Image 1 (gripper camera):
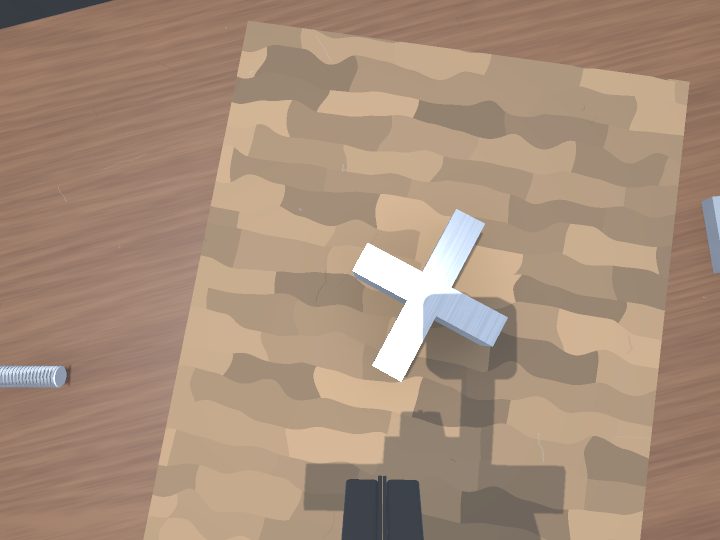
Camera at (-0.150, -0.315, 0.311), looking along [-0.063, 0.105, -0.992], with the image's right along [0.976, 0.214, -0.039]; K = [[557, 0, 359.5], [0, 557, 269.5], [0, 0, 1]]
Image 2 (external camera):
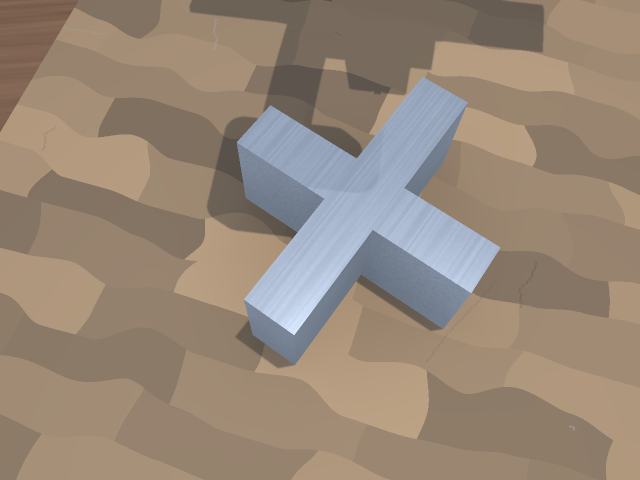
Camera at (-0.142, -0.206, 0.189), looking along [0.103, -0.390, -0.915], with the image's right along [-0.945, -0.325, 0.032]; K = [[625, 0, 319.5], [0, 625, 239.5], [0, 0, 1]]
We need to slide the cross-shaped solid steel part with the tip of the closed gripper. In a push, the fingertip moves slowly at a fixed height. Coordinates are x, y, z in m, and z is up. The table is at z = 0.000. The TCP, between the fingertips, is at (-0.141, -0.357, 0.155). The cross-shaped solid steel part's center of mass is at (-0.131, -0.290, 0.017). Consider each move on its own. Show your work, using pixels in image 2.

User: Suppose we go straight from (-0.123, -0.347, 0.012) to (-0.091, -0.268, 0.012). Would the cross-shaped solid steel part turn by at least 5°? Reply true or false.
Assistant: Center of mass: (359, 220)
Path: (384, 81) to (211, 246)
Looking along the push, its line passes 0.029 m right of the center of mass.
Pushing on the right turns it counterclockwise.
Answer: true

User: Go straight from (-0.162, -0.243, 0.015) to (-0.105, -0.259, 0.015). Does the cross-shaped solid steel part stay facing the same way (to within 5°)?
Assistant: Center of mass: (359, 220)
Path: (410, 402) to (240, 283)
Looking along the push, its line passes 0.037 m left of the center of mass.
Pushing on the left turns it clockwise.
Answer: No.
